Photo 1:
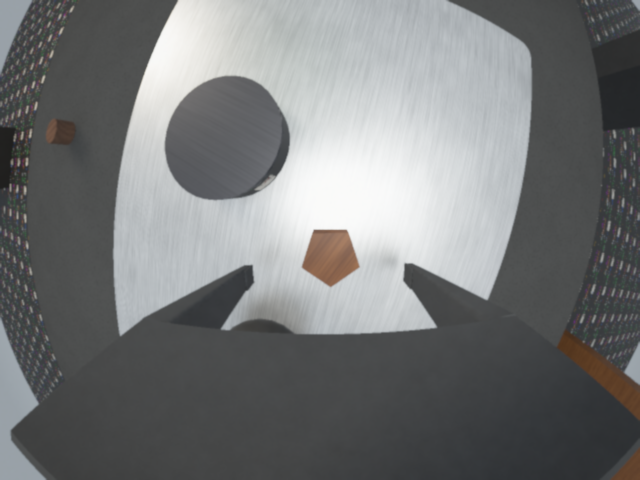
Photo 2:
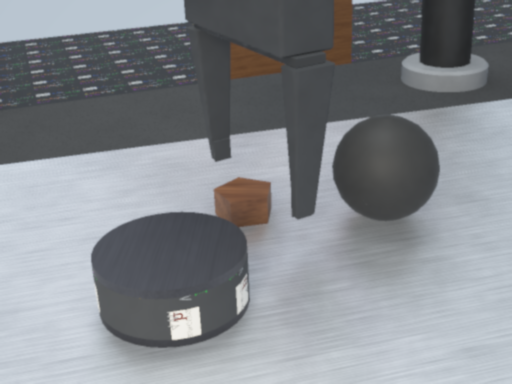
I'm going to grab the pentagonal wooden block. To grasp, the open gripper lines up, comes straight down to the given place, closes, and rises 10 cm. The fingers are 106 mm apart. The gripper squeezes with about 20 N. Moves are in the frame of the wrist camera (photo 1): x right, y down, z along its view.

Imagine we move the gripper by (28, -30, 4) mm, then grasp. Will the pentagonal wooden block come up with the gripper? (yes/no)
no

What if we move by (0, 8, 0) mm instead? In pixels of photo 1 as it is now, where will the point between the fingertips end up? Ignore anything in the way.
(328, 285)

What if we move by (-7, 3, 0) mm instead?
(318, 278)

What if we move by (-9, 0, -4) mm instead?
(315, 274)

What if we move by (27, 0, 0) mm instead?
(367, 273)

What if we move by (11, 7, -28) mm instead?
(348, 290)
